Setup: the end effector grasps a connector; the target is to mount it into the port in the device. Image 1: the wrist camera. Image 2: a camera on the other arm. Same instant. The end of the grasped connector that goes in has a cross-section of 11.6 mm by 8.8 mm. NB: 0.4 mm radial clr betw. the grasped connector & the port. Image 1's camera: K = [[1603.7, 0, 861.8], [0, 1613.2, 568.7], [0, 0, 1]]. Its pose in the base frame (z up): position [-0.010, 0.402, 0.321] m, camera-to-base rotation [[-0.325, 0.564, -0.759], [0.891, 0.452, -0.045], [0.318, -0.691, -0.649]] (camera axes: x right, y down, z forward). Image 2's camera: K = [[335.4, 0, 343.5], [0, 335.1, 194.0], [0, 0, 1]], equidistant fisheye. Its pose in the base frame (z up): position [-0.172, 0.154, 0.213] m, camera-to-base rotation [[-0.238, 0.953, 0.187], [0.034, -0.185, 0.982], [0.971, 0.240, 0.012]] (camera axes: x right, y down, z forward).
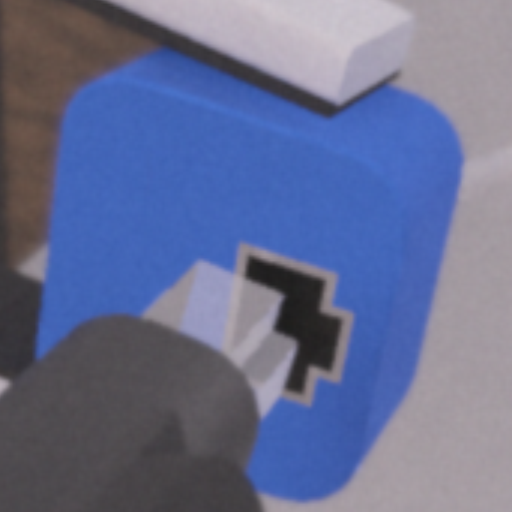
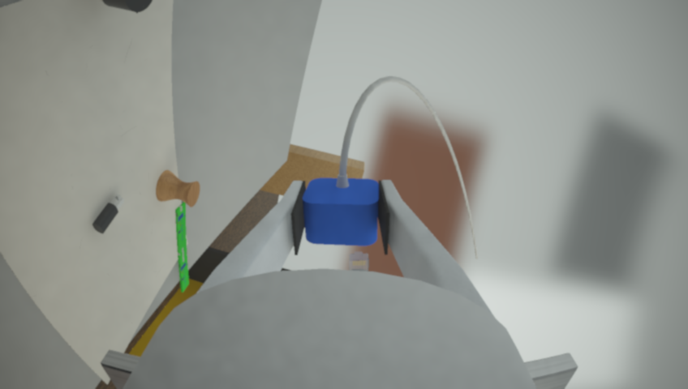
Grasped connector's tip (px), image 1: (223, 339)
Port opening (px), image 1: (276, 326)
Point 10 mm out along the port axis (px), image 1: (240, 364)
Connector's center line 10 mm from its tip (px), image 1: (179, 388)
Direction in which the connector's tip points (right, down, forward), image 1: [-0.01, -0.49, 0.87]
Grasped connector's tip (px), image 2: (358, 256)
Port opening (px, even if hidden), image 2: (343, 224)
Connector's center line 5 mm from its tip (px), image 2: (358, 263)
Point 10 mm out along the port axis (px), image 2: (343, 239)
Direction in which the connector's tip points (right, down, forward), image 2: [-0.01, -0.89, -0.45]
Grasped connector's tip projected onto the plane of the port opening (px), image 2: (358, 222)
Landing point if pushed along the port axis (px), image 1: (312, 249)
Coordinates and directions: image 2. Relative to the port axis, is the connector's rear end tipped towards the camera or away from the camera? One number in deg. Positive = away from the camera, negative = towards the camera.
+1.2
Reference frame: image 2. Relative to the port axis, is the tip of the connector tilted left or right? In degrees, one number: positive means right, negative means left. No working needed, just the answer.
+0.5
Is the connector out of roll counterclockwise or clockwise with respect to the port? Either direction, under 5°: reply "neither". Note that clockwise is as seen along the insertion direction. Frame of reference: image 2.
Clockwise
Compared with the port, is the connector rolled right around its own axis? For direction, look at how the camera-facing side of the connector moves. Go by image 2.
Yes
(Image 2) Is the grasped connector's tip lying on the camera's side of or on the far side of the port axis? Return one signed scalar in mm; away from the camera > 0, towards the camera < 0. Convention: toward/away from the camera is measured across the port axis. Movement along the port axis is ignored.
+1.3
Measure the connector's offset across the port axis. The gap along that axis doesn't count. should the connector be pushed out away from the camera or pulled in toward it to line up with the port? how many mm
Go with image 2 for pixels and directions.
pulled in toward the camera, 1.3 mm
